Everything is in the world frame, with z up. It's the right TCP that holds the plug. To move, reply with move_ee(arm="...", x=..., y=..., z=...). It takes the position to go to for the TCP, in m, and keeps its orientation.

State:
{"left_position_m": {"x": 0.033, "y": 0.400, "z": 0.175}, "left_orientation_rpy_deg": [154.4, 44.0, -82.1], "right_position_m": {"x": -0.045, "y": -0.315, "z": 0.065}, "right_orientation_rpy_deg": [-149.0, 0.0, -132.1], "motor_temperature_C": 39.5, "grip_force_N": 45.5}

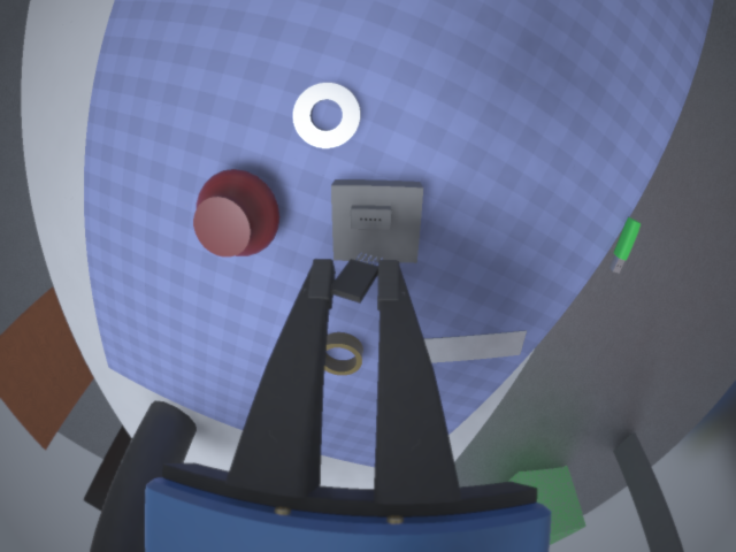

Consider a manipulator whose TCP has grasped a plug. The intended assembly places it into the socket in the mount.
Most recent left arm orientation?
[154.4, 44.0, -82.1]
